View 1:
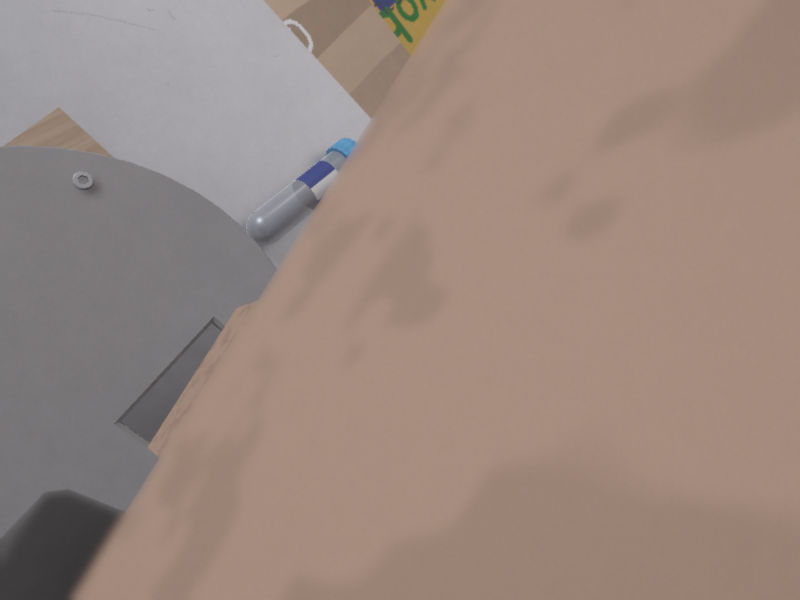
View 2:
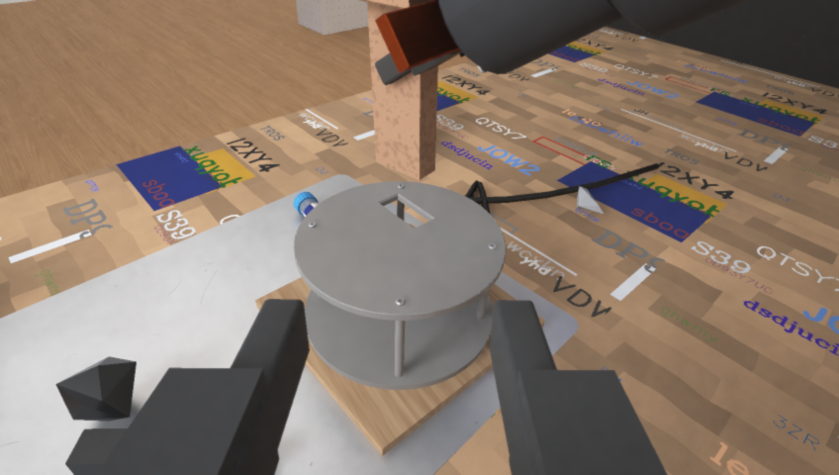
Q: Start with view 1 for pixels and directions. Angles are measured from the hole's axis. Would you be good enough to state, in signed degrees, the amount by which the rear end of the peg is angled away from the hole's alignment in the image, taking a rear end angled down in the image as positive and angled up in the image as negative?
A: -2°

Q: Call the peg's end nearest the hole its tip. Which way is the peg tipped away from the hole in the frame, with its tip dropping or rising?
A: dropping

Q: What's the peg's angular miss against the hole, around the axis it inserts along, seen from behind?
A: 9 degrees counterclockwise

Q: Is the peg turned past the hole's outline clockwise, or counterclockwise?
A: counterclockwise

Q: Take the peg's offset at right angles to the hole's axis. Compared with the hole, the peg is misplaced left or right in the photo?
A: Right

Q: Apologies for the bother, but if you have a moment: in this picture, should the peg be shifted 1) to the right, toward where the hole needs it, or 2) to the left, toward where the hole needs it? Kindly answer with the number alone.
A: 2

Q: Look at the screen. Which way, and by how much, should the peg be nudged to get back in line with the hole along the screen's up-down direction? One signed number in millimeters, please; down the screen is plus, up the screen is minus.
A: +1.1 mm

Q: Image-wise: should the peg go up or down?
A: Down
